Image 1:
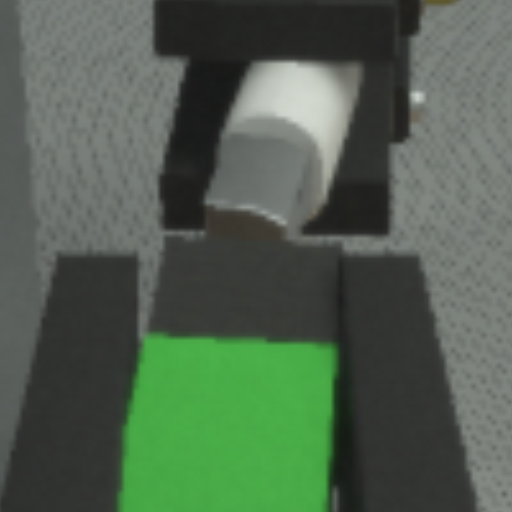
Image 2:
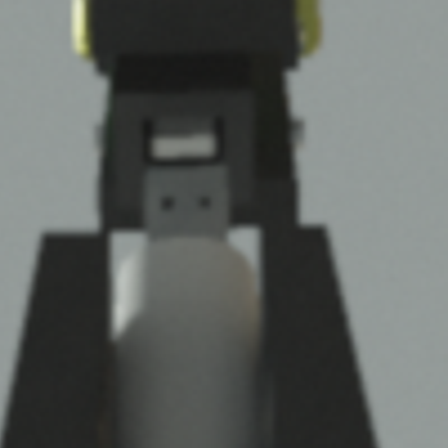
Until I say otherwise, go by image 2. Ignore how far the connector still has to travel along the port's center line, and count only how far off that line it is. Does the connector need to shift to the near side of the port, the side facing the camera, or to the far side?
far

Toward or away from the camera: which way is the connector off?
Toward the camera

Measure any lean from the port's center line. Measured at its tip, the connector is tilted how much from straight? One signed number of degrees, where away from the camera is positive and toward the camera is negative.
-7°

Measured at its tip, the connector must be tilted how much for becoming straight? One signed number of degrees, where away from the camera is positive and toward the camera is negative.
+7°
